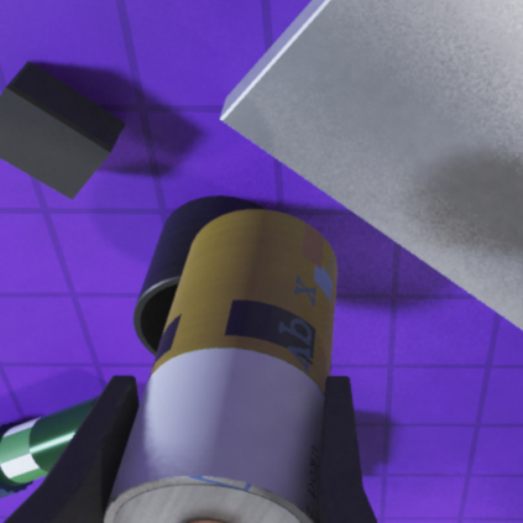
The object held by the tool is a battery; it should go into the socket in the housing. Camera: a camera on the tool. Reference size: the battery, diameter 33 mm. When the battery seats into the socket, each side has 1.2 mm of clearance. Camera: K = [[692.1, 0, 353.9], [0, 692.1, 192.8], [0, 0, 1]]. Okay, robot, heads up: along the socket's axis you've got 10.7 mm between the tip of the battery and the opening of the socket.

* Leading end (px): (263, 266)
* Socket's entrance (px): (208, 329)
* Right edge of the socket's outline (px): (274, 340)
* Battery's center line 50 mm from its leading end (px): (224, 471)
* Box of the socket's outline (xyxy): [140, 281, 275, 372]
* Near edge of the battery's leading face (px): (276, 210)
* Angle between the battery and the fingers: 16 deg
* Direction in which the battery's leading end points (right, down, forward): [0.03, -0.60, 0.80]
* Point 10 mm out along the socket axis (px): (201, 359)
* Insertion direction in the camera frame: [0.00, -0.60, 0.80]
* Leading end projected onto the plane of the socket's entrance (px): (268, 235)
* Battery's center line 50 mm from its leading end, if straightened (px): (231, 472)
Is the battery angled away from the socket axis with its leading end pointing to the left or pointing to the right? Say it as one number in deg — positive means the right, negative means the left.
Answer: 1
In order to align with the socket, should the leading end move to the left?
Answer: Yes
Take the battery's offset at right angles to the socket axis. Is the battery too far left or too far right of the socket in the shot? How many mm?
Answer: Right, 10.2 mm
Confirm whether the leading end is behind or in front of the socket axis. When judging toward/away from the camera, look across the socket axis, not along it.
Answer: In front
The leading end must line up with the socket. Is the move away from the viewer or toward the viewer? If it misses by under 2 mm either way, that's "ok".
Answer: Away
